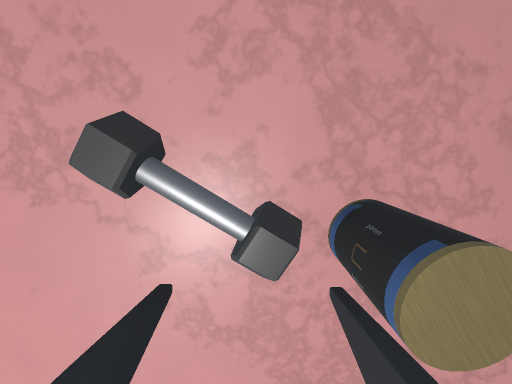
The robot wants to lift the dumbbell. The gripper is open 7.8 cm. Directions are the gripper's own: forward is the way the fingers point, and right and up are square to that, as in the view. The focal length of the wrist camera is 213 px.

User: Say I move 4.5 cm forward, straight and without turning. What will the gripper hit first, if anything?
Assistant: Nothing

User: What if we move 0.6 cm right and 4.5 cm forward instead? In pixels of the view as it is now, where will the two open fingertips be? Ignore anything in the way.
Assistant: [204, 248] and [315, 251]

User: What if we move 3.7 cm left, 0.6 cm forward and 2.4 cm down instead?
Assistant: [110, 320] and [254, 323]

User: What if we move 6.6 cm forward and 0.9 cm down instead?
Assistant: [203, 247] and [300, 249]

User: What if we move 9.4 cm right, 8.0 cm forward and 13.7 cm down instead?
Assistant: [305, 365] and [384, 366]

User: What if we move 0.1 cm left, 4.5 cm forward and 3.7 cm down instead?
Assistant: [195, 295] and [302, 297]

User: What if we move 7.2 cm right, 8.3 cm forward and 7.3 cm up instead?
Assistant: [294, 146] and [388, 149]

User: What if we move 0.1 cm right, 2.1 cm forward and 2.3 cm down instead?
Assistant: [187, 300] and [315, 302]
